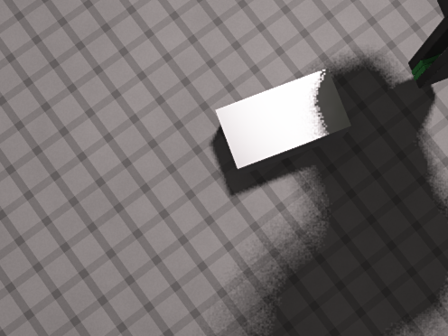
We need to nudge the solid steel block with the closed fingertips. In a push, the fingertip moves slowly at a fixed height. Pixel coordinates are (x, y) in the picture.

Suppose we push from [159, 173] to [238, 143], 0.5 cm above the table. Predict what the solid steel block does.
It slides along with almost no turn.
